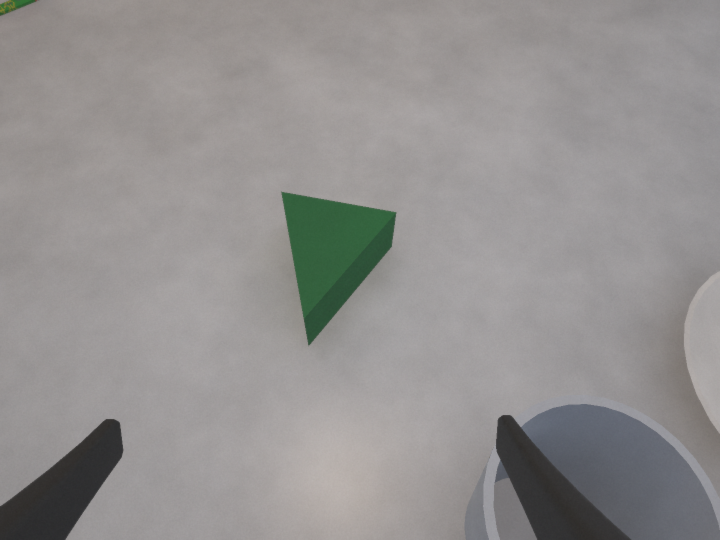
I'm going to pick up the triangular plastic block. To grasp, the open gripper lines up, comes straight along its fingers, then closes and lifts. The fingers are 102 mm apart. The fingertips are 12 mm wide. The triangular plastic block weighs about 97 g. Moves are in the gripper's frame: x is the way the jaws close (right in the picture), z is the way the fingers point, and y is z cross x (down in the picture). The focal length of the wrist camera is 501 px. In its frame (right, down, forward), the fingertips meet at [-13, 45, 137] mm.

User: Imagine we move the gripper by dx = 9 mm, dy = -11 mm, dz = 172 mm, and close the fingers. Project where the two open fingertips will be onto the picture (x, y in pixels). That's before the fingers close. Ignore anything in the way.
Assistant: [260, 257] and [430, 256]

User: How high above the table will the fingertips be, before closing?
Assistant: 22 mm

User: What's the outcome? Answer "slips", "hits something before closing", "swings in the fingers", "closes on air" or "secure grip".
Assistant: secure grip

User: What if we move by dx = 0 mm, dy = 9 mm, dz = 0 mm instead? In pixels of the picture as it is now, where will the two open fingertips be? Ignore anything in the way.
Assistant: [125, 467] and [494, 462]

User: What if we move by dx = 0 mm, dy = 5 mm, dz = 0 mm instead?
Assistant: [124, 454] and [495, 450]

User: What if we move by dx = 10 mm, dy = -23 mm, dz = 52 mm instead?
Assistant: [205, 298] and [486, 297]

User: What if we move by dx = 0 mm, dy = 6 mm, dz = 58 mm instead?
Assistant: [189, 365] and [452, 364]

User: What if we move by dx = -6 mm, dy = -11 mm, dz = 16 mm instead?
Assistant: [119, 373] and [464, 370]

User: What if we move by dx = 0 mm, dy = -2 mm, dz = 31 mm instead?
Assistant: [162, 377] and [470, 375]

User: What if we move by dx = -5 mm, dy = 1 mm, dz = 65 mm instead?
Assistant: [179, 347] and [436, 345]
